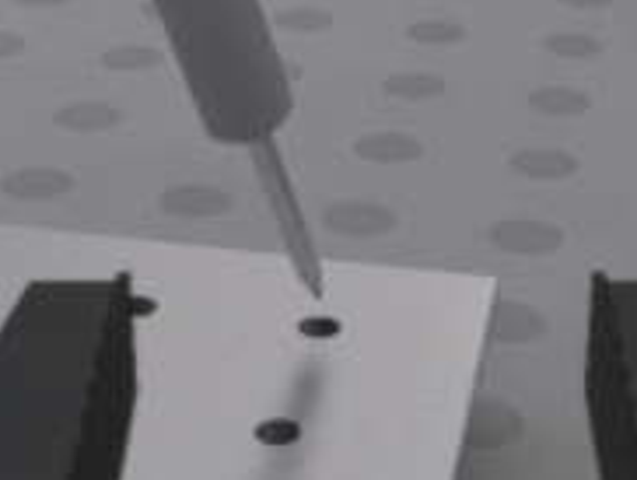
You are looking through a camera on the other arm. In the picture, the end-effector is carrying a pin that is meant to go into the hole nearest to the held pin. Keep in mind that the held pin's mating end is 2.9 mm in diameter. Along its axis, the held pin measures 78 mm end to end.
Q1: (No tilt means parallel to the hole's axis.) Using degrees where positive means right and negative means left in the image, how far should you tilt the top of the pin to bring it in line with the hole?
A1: 15.6°

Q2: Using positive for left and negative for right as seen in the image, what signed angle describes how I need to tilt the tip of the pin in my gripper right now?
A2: 15.6°

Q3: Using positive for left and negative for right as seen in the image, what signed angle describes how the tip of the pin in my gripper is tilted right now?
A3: -15.6°

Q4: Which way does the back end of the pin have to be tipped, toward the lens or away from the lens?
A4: Away from the lens

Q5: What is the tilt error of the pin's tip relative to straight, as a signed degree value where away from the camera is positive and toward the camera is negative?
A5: +15.2°

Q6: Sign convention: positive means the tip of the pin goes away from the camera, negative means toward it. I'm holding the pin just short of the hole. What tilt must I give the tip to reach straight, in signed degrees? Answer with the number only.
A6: -15.2
